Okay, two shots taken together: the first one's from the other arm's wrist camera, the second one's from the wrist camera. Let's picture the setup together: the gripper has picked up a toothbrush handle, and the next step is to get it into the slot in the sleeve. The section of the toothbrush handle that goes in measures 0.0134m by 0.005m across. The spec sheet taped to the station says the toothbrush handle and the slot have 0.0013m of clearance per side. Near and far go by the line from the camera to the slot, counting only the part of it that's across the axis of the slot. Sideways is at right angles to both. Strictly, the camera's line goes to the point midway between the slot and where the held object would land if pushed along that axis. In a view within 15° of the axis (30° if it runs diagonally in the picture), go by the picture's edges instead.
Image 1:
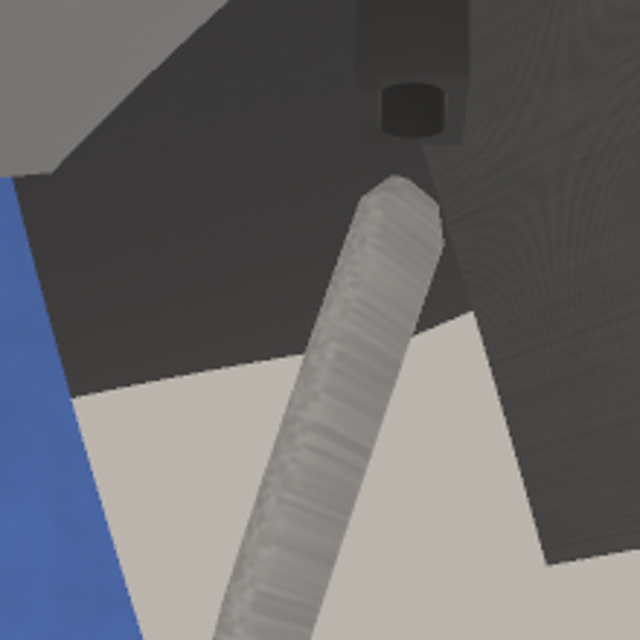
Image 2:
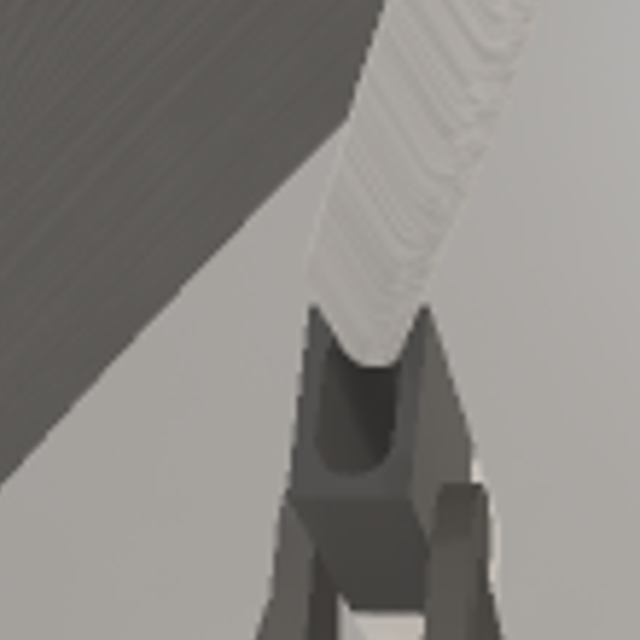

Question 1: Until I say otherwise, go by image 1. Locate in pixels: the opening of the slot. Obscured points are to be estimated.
[412, 111]
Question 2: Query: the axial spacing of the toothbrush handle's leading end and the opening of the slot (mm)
8.3
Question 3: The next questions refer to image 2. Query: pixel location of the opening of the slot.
[358, 399]
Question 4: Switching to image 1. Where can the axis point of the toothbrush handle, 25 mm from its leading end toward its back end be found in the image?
[343, 392]
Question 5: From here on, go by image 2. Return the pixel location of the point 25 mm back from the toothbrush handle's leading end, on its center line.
[387, 208]
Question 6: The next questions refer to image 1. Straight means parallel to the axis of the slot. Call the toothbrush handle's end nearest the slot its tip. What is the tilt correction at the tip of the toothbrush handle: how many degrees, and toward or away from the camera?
1.7° toward the camera
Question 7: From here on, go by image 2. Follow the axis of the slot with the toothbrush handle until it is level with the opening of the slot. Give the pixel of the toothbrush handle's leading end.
[360, 358]
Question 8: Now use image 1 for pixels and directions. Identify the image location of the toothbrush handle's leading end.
[414, 192]
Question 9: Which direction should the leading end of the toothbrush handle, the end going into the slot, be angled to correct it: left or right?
left
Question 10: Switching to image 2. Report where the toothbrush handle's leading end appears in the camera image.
[346, 321]
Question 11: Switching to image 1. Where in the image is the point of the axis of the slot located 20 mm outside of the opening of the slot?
[411, 278]
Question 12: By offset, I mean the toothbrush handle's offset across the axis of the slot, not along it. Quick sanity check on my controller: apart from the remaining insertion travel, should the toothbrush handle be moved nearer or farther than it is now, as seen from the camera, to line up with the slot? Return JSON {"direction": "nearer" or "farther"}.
{"direction": "nearer"}
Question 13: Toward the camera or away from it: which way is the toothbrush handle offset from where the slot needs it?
Away
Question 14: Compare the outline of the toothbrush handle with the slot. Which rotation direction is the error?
Counterclockwise
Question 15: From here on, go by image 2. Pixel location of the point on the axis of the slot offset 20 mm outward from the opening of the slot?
[320, 310]
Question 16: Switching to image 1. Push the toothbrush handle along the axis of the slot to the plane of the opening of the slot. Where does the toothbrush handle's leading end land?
[414, 126]
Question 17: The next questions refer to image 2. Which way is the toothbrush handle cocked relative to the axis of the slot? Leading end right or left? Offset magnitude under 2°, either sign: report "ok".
left
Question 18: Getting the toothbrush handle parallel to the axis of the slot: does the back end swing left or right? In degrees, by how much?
15.3° left
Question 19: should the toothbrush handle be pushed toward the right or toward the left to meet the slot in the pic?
toward the left
